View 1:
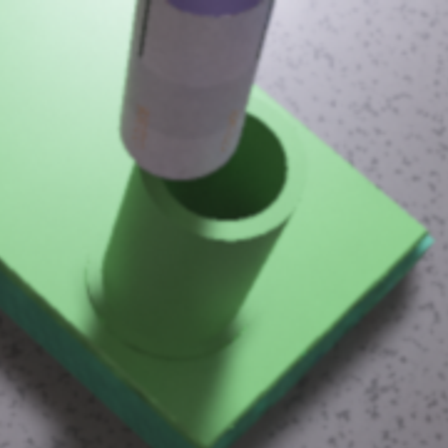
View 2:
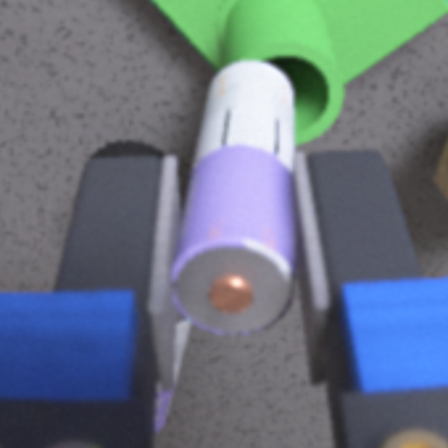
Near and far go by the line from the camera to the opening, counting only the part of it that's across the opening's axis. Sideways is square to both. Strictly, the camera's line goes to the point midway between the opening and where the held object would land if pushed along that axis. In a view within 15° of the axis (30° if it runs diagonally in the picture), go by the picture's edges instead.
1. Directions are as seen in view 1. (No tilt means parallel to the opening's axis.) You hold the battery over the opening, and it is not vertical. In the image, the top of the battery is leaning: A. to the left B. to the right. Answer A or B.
A
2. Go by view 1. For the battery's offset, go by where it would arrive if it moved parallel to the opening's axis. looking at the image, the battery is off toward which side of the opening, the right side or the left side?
the left side
